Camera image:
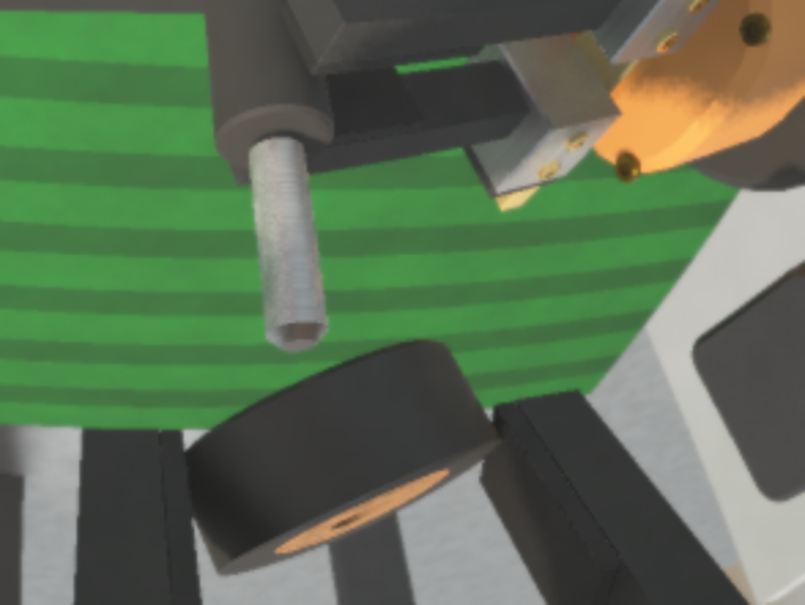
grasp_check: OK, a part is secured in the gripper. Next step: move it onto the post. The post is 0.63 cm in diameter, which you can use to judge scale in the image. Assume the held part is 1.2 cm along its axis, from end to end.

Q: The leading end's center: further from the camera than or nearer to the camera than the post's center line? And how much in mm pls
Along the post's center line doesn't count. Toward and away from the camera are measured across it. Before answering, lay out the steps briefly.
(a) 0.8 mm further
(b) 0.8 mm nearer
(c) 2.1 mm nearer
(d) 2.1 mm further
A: Leading end at [312, 411], post at [298, 345]
Gap along the axis ≈ 6.7 mm
Pushed straight on, it lands at [305, 351]
Its miss has a component of 6.8 px further from the camera
Scale that way ≈ 3.24 px/mm
Offset = 6.8 / 3.24 = 2.1 mm
Final answer: d
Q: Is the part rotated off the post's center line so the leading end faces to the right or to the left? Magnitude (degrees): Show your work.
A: Leading end at [312, 411]
10 mm back along its center line: [353, 495]
If it were straight, that would be at [321, 504]
The difference has a component of 33.4 px to the right
At about 10.56 px/mm, that's 33.4 / 10.56 = 3.2 mm
Its rear end leans asin(3.2 / 10) = 19° that way, so its leading end points to the left
Final answer: left, 19 degrees
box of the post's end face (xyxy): [281, 339, 315, 351]
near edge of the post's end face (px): [297, 339]
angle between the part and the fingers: 41 degrees
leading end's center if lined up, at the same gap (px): [304, 406]
